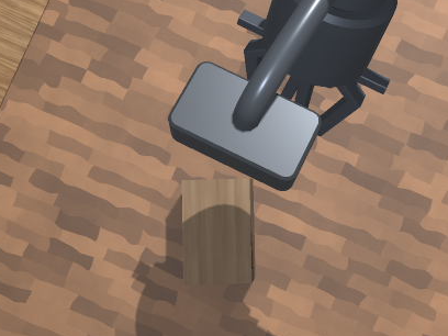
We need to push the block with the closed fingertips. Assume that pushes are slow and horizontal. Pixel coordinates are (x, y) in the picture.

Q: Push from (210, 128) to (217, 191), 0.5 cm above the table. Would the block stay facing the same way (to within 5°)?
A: Yes.
